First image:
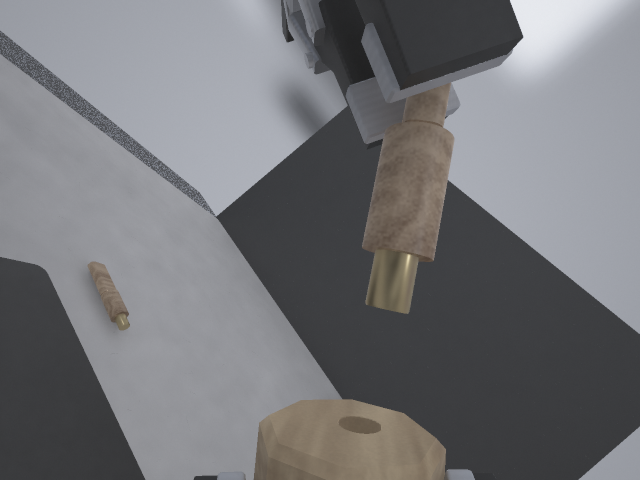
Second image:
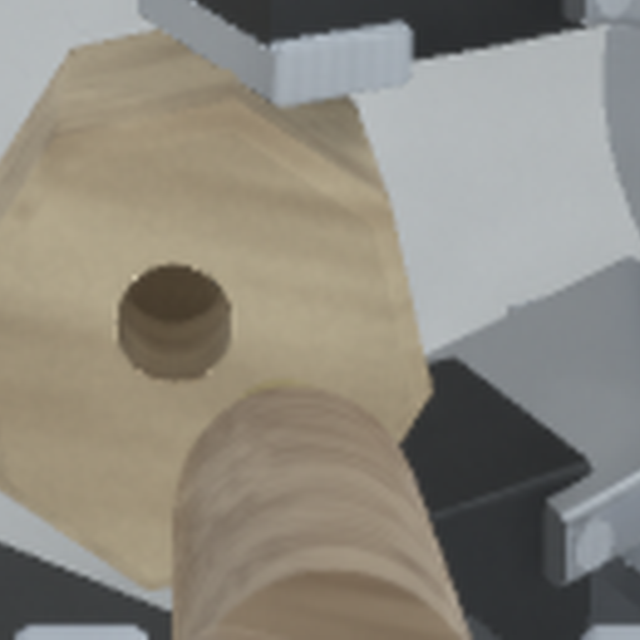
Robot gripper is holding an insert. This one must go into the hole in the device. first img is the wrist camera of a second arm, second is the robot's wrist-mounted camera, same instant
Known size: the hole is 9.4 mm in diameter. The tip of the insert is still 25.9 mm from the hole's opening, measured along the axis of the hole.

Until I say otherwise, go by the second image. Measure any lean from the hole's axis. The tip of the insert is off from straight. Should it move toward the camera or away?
toward
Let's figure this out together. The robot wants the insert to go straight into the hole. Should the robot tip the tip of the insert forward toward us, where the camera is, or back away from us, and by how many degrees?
Forward toward us, 7 degrees.
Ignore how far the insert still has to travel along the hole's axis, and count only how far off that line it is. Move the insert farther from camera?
Yes
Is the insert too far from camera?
No
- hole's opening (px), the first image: (359, 424)
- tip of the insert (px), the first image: (386, 309)
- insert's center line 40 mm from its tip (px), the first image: (420, 129)
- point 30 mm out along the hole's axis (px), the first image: (368, 287)
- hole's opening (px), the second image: (174, 324)
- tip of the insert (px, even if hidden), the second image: (284, 449)
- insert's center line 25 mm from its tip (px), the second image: (314, 620)
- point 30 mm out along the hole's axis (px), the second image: (177, 521)
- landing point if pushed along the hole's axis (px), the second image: (263, 291)
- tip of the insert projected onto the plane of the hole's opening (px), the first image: (378, 439)
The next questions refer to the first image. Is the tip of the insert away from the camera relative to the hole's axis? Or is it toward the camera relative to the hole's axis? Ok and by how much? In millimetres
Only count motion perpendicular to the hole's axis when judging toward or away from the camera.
toward, 6.5 mm
